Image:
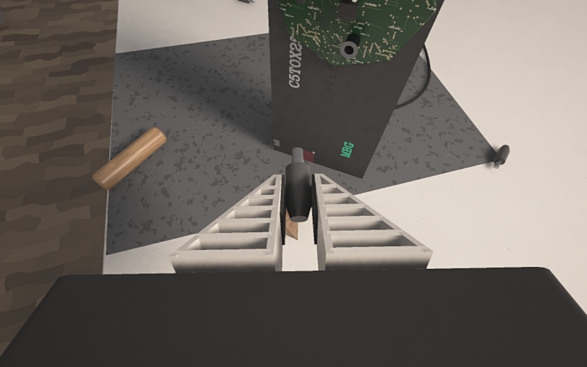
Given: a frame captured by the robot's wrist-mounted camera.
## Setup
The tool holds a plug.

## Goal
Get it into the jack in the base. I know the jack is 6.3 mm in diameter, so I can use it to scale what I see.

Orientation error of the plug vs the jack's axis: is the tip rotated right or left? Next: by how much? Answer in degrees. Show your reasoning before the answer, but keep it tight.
Tip at (297, 149)
30 mm back along its center line: (298, 206)
If it were straight, that would be at (273, 200)
The difference has a component of 25.2 px right
At about 2.28 px/mm, that's 25.2 / 2.28 = 11.1 mm
Its back end leans asin(11.1 / 30) = 22° that way, so its tip points left
Final answer: 22 degrees left

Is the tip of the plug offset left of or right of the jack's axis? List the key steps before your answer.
Tip at (297, 149), jack at (348, 50)
Gap along the axis ≈ 85.9 mm
Pushed straight in, it lands at (344, 48)
Its miss has a component of 4.5 px left
Scale that way ≈ 1.58 px/mm
Offset = 4.5 / 1.58 = 2.8 mm
Final answer: Left

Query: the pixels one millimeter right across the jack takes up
1.6

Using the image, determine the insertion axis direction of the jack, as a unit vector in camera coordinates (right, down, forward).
[0.35, -0.80, 0.48]

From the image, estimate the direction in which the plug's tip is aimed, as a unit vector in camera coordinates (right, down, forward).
[-0.01, -0.88, 0.47]

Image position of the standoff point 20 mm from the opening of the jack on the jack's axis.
(340, 69)
